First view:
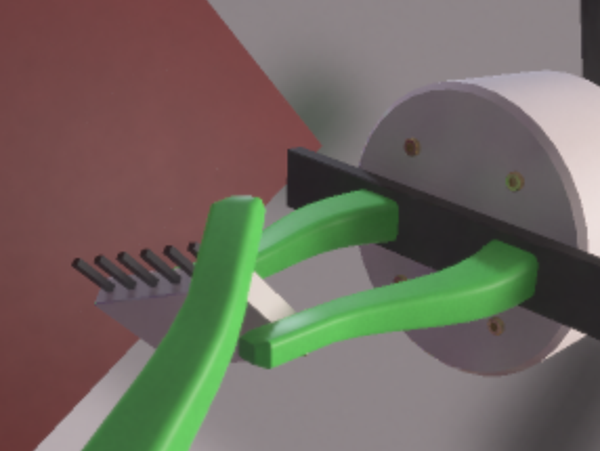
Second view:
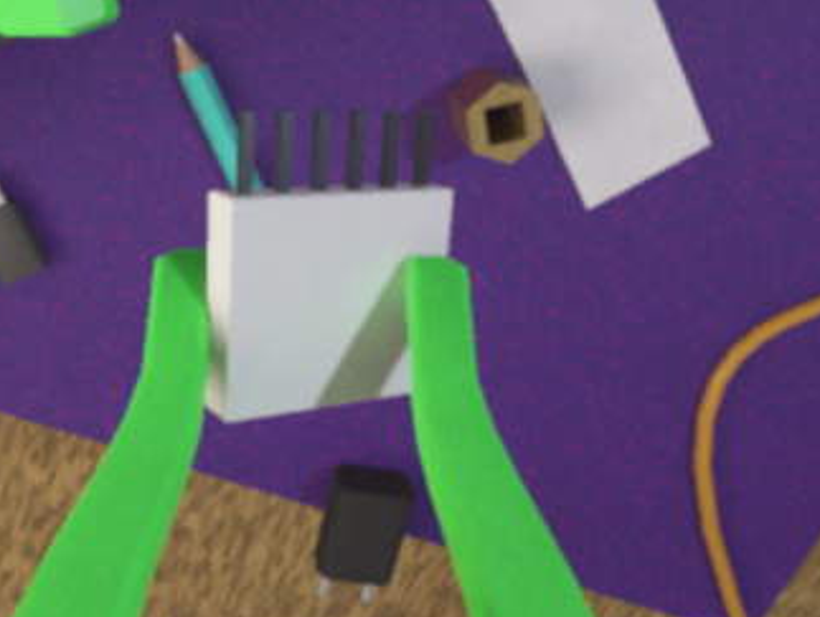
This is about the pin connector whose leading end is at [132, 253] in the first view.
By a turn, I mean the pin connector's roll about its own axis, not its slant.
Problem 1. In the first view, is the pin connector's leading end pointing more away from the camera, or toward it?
Toward

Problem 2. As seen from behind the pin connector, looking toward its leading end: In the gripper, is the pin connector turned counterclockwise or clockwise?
Clockwise

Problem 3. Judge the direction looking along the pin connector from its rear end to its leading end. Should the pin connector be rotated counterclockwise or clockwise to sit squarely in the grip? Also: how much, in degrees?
Counterclockwise, 29.1 degrees
